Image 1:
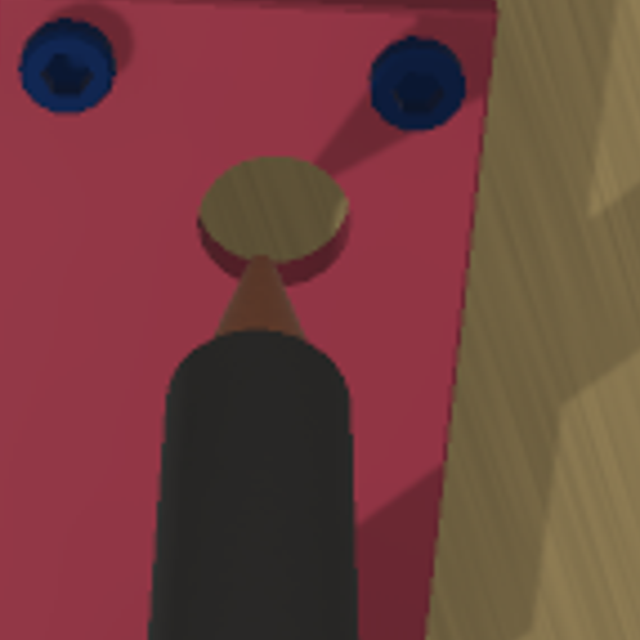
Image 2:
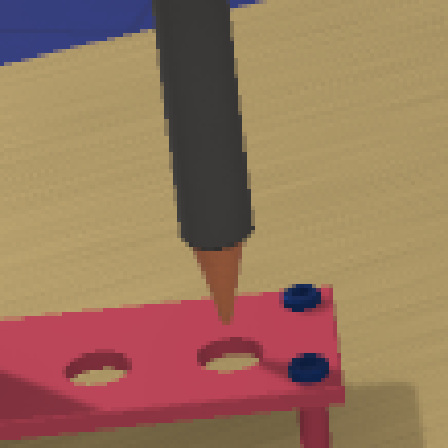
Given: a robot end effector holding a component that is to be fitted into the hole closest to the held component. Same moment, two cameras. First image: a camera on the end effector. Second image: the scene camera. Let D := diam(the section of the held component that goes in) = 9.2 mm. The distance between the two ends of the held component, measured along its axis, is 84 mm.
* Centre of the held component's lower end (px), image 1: (261, 265)
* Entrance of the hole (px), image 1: (274, 222)
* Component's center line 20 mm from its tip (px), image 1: (257, 442)
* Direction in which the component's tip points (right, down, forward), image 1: [0.05, -0.36, 0.93]
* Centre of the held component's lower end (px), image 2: (227, 321)
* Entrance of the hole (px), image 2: (230, 354)
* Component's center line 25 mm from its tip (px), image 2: (211, 184)
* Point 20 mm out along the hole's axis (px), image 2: (218, 248)
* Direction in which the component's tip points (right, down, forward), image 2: [0.07, 0.93, 0.35]
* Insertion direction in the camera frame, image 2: [0.07, 0.92, 0.40]
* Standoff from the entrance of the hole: 5.6 mm
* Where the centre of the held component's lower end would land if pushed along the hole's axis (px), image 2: (230, 351)
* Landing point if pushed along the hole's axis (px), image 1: (258, 221)
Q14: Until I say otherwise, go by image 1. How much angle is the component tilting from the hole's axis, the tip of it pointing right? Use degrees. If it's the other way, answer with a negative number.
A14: 3
